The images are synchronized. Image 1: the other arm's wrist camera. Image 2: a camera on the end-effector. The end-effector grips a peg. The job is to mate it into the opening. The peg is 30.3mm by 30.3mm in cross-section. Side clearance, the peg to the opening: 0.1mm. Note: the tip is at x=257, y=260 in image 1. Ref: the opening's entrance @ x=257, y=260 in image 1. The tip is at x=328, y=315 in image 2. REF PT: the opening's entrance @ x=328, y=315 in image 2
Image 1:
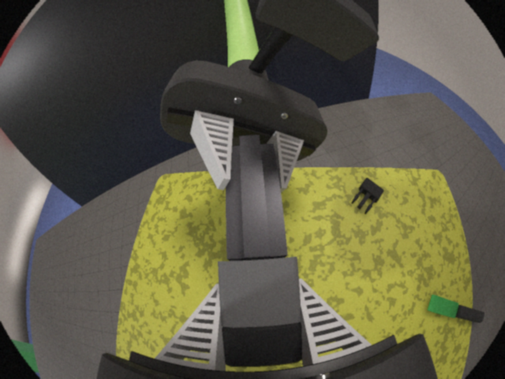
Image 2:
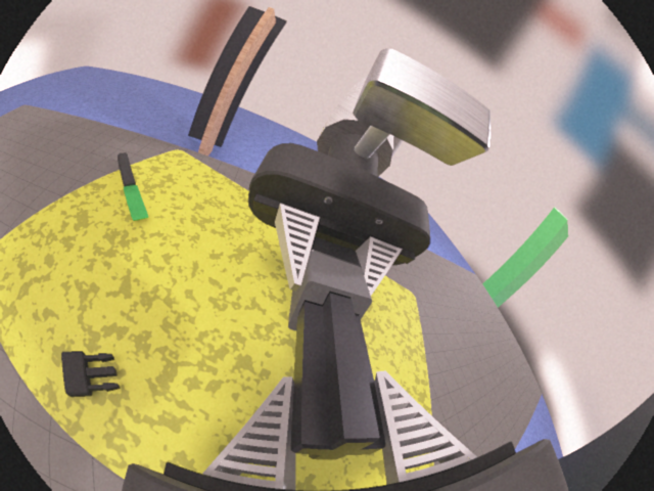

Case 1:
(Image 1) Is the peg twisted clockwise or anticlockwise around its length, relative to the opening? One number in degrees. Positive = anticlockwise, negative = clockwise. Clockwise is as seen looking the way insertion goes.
0
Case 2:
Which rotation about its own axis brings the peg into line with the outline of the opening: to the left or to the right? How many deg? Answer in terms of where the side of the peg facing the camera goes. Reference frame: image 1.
0°
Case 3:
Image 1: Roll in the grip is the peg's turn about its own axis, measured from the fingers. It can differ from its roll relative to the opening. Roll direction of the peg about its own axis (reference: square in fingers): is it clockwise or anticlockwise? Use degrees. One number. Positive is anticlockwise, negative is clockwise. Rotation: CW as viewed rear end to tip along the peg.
-25
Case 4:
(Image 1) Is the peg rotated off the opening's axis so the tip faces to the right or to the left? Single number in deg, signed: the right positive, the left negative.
0
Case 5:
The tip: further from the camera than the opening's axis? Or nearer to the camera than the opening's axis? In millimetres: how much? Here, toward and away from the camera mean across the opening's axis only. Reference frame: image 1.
0.0 mm
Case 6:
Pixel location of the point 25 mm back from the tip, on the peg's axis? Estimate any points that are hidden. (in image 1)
x=254, y=214
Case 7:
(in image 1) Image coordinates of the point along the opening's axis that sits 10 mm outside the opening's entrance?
x=256, y=242
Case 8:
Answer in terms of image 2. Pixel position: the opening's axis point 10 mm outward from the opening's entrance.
x=329, y=329
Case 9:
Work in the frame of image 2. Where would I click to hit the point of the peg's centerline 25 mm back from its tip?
x=331, y=353
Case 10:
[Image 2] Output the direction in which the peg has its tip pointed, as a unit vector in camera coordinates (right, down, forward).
[-0.05, -0.44, 0.90]
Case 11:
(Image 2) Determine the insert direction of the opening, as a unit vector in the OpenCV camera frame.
[-0.05, -0.44, 0.90]
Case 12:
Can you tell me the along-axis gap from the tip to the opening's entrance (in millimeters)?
0.2
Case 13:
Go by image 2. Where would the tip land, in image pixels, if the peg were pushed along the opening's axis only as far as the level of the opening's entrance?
x=328, y=315
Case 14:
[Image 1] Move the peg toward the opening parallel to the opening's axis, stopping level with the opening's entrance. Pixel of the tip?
x=257, y=260
